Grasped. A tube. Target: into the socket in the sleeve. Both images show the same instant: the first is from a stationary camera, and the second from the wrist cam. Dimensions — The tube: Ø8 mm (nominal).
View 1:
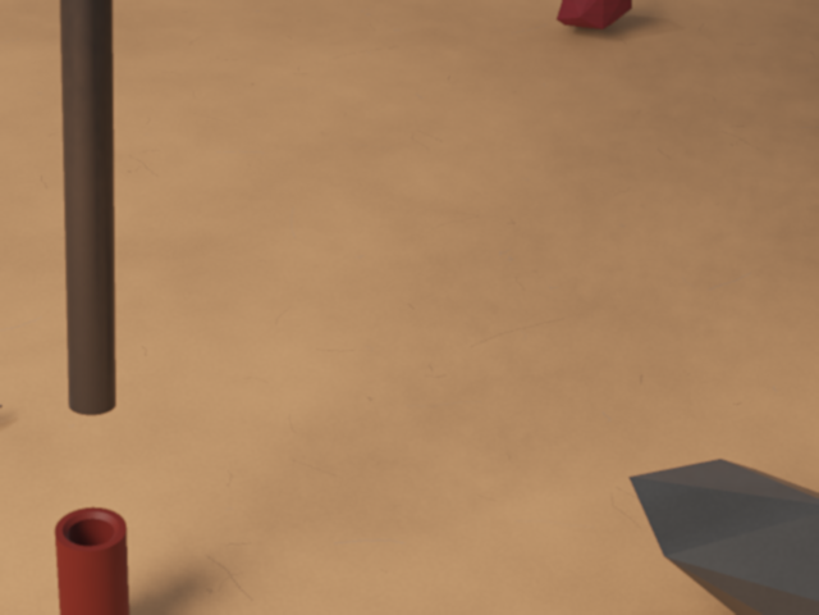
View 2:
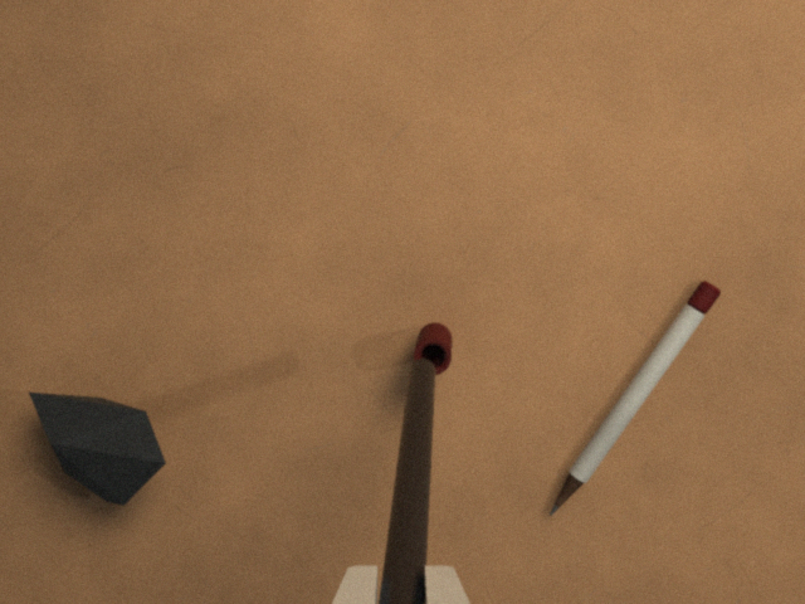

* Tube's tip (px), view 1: (92, 404)
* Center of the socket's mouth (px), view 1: (90, 528)
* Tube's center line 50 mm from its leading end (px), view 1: (88, 120)
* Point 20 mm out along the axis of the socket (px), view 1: (86, 436)
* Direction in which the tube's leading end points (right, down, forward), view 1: [-0.06, 0.91, 0.40]
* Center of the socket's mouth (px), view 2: (432, 357)
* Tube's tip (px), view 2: (422, 371)
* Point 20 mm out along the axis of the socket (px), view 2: (430, 372)
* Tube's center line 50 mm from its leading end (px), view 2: (416, 443)
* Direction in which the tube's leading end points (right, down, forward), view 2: [0.06, -0.29, 0.96]
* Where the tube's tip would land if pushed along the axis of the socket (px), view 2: (426, 350)
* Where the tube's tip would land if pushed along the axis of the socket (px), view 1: (98, 538)

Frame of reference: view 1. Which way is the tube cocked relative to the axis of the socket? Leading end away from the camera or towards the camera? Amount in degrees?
Towards, 6.1°

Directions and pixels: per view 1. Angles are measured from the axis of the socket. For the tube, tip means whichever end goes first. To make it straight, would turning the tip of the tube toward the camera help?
No

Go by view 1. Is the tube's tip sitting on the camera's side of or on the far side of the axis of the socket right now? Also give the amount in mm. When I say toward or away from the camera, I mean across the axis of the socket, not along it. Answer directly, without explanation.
Camera's side, 3.0 mm

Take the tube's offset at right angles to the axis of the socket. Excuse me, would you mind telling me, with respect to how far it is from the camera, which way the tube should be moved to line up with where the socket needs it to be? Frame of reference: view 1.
Farther from the camera

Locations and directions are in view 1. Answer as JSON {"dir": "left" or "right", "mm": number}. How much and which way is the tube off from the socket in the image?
{"dir": "right", "mm": 1.2}

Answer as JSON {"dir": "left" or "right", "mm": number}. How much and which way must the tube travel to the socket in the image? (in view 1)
{"dir": "left", "mm": 1.2}

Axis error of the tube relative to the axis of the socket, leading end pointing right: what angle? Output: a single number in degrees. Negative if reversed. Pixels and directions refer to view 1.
-1.5
